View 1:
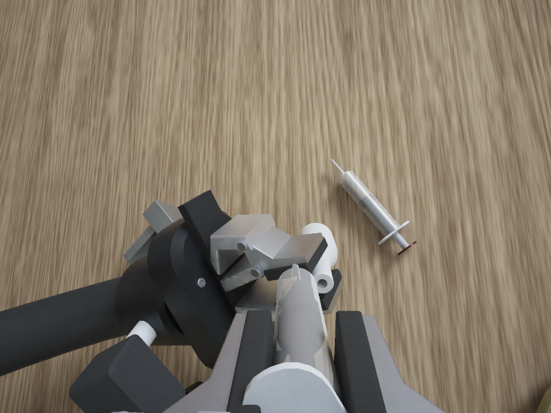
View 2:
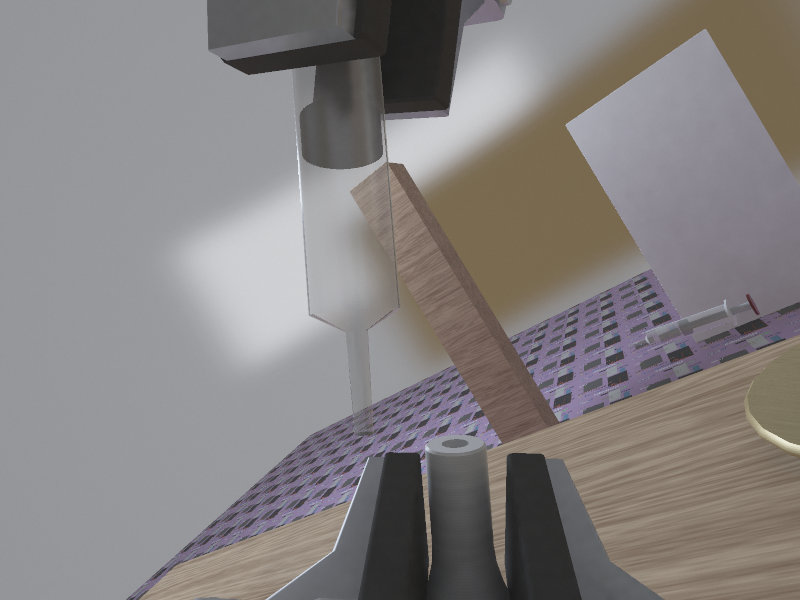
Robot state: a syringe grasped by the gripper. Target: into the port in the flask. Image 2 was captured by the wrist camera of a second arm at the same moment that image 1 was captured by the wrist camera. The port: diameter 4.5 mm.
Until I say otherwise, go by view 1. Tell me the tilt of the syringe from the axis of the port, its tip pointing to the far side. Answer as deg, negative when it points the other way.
2
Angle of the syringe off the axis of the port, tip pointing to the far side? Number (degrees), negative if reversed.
2
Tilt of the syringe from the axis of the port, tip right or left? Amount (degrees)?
Left, 3°
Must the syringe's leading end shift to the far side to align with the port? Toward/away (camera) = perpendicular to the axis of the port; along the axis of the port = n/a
Yes
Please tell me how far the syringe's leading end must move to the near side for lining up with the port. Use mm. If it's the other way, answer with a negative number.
-10.4
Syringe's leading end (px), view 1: (295, 267)
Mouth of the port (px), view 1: (322, 283)
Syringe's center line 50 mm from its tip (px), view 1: (300, 335)
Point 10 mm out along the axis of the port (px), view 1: (324, 294)
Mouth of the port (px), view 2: (455, 443)
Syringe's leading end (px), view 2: (364, 433)
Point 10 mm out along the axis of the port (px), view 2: (450, 383)
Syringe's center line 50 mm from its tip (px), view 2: (340, 119)
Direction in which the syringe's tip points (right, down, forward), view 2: [0.08, 0.99, -0.06]
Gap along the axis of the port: 4.3 mm
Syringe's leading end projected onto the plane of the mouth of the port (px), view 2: (366, 461)
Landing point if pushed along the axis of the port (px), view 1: (295, 263)
